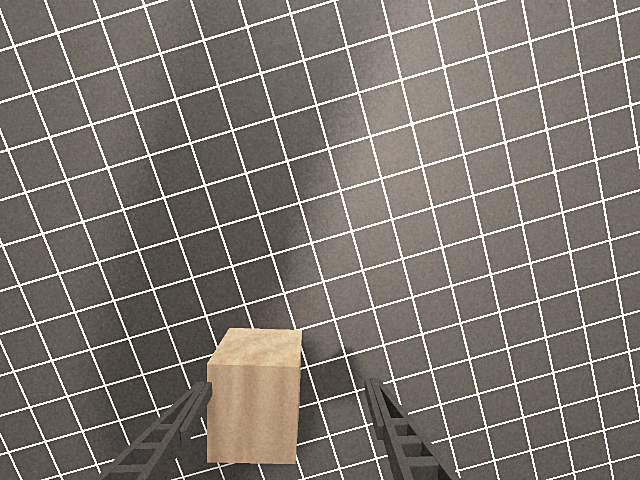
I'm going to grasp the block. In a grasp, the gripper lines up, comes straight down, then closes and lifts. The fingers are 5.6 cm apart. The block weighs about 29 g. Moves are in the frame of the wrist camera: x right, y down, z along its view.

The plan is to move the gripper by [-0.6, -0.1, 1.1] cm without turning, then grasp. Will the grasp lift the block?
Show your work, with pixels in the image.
Open fingertips: [206, 372] and [345, 369]
Their height above the table: 2.6 cm
Way in: clear.
The fingers overlap it by 0.9 cm from their tips.
Width at the pads: 3.4 cm
Once gripped, the pads press on it about 10° from head-on.
Weight: about 29 g
Center of mass: [259, 389], 1.3 cm horizontally from the middle of where it's gripped
The pads can hold that.
Answer: Yes

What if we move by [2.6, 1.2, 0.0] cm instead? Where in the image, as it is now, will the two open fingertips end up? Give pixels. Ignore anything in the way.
[283, 420] and [434, 416]
